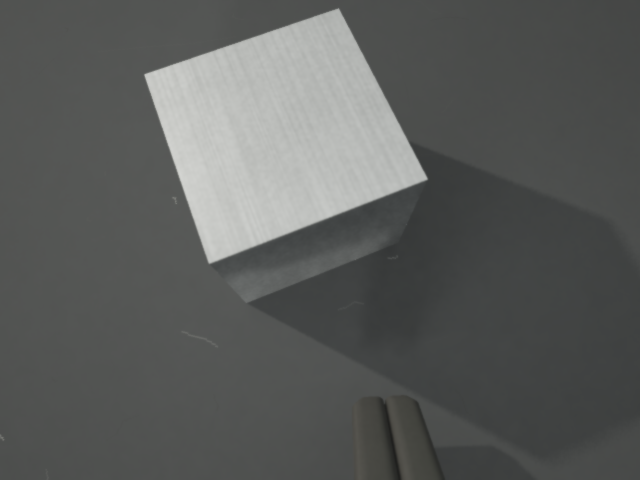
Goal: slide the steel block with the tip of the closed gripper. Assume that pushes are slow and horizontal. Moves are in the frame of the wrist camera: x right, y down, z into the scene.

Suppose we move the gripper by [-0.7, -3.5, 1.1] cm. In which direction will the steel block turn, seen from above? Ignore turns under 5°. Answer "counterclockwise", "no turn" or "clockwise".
counterclockwise

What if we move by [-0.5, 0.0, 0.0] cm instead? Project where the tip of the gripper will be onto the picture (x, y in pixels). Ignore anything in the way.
[355, 405]
